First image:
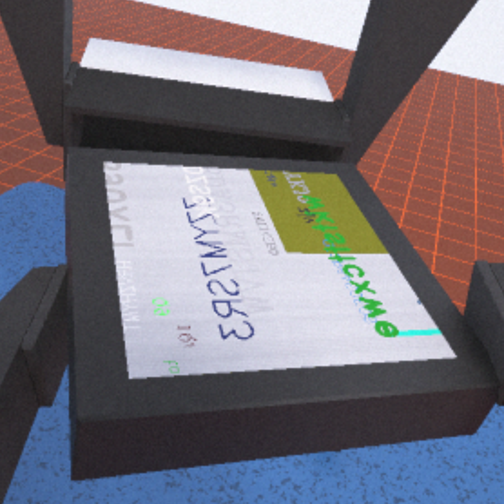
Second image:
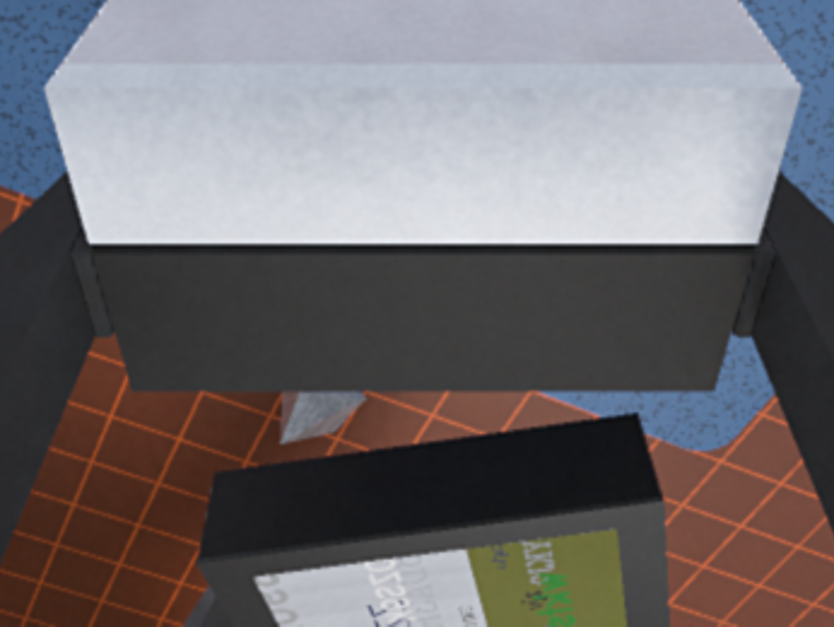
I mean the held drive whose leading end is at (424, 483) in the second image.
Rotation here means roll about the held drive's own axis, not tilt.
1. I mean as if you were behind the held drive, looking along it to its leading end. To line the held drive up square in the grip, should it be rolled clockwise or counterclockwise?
counterclockwise
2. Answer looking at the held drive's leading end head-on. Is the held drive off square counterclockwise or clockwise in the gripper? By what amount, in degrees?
15 degrees counterclockwise
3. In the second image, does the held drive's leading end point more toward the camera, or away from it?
toward
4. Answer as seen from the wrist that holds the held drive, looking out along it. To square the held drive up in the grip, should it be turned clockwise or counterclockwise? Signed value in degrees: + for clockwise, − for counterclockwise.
-15
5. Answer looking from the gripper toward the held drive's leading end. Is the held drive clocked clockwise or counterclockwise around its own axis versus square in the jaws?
clockwise
